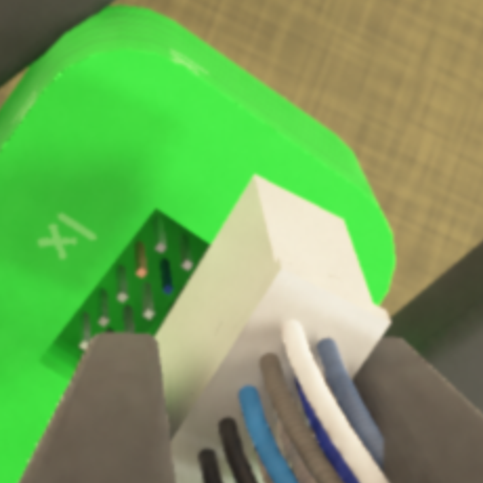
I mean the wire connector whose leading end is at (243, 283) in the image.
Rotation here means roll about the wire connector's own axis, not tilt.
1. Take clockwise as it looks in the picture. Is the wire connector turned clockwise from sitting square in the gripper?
yes
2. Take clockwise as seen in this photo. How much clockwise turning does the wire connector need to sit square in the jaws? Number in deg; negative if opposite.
-26.7
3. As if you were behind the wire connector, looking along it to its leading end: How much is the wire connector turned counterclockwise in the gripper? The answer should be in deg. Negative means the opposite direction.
-26.7
